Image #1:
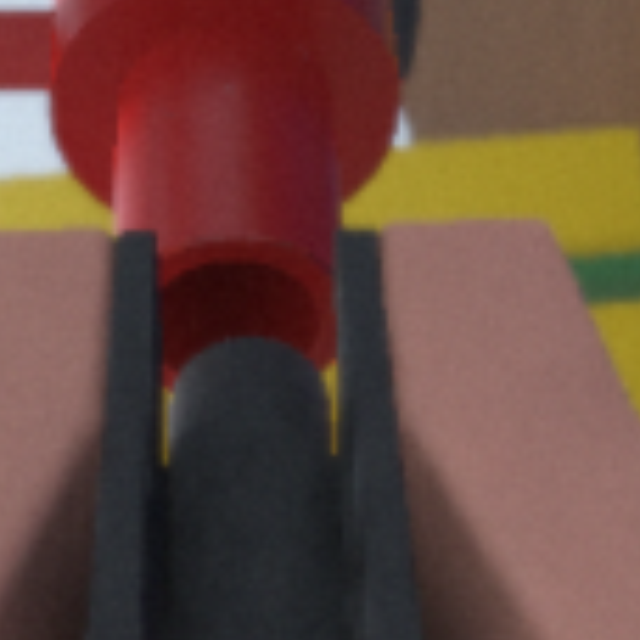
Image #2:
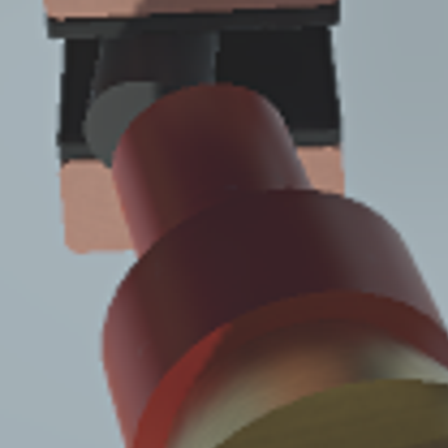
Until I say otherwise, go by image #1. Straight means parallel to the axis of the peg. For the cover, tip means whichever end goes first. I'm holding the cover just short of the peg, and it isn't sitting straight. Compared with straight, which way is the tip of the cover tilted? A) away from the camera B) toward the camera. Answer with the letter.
A
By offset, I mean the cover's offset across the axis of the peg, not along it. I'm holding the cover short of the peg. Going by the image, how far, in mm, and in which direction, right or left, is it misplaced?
1 mm, left
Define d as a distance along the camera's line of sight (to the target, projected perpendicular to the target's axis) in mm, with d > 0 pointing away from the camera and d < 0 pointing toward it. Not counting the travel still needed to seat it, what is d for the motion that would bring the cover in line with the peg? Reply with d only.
5
